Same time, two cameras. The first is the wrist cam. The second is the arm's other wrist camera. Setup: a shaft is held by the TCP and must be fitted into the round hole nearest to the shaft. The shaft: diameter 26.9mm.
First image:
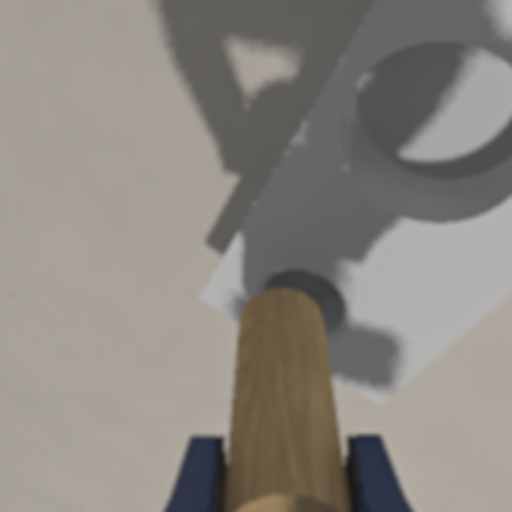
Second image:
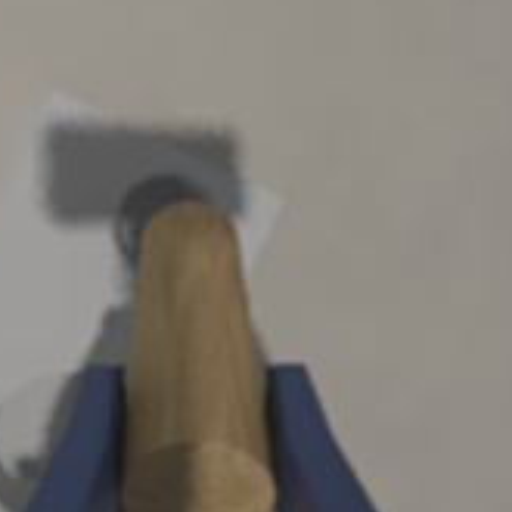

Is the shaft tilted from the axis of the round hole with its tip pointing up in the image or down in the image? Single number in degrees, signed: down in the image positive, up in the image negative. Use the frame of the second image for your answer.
-14.8

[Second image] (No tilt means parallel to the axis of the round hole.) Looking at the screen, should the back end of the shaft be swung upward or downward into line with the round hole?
upward

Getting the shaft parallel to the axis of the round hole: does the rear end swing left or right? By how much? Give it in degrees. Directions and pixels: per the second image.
right, 16.8°

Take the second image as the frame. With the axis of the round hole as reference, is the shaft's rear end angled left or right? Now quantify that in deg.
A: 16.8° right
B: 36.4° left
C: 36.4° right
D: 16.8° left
D

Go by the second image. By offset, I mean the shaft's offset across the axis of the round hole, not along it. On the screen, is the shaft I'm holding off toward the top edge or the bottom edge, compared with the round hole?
bottom

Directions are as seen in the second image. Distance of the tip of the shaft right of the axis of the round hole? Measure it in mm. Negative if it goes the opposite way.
3.2

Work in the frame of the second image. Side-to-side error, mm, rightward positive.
3.2 mm
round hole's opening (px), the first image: (301, 307)
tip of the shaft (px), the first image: (281, 326)
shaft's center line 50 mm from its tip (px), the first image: (284, 424)
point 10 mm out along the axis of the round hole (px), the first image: (293, 328)
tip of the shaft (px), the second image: (190, 245)
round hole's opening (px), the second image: (166, 226)
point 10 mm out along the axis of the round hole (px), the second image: (176, 234)
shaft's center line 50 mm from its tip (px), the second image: (193, 359)
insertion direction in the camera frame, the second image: [-0.29, -0.24, 0.92]
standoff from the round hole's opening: 12.9 mm
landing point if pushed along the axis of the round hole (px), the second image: (176, 234)
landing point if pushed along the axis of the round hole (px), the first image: (292, 300)
